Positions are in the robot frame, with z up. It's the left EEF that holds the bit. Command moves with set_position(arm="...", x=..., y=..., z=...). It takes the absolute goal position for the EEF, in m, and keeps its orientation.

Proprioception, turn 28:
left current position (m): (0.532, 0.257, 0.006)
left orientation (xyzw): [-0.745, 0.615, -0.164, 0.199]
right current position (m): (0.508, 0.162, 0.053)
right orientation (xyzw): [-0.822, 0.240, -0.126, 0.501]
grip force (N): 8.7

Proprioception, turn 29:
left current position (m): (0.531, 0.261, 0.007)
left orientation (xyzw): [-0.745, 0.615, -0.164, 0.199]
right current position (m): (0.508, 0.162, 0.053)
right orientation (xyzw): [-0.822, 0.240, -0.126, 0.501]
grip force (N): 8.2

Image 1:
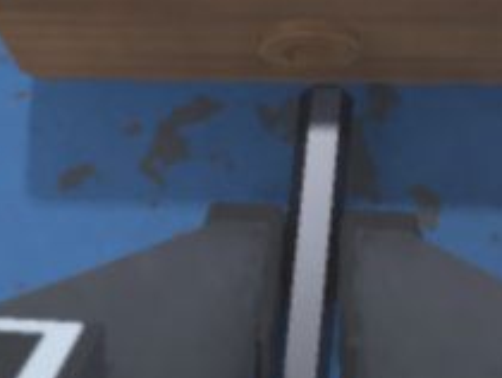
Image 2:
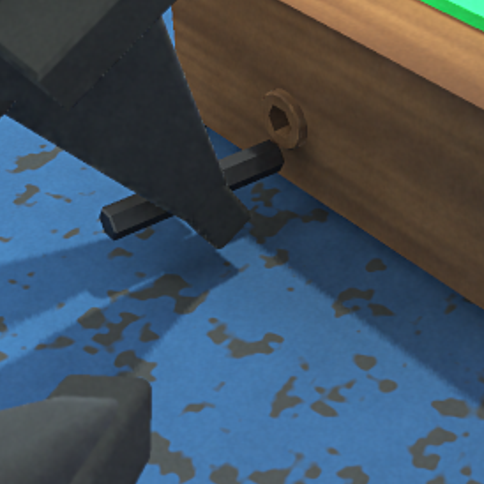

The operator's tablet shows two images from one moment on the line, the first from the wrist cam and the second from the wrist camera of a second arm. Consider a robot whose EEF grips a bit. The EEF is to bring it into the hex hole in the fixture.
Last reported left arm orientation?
[-0.745, 0.615, -0.164, 0.199]

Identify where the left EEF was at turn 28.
(0.532, 0.257, 0.006)
